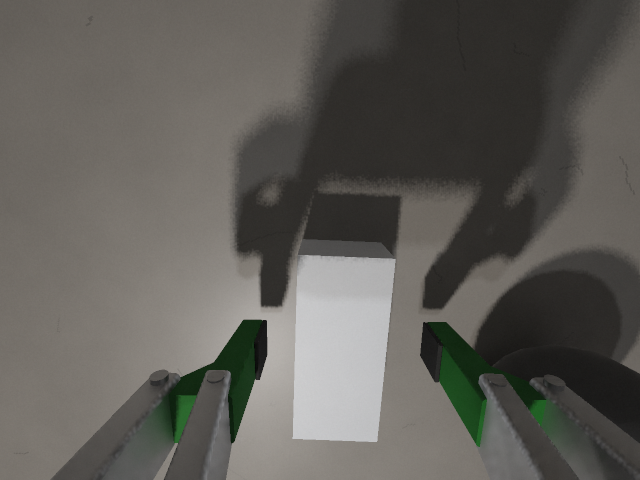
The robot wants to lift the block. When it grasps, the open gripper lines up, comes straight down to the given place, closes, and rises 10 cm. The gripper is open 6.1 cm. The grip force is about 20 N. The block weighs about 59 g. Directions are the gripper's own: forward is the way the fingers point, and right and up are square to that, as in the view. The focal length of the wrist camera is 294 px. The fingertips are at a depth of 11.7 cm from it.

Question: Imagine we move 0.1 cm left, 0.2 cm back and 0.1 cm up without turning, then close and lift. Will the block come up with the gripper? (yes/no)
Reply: yes

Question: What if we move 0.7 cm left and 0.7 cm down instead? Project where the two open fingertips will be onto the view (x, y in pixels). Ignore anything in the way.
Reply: [250, 352] and [402, 354]

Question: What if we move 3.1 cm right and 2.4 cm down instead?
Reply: [343, 389] and [491, 391]

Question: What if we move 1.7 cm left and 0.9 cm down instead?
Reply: [225, 356] and [377, 358]

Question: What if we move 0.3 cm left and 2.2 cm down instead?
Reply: [261, 385] and [408, 387]

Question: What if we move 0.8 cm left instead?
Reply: [246, 336] and [400, 338]

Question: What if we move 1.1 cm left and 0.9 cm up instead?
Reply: [239, 315] and [395, 317]
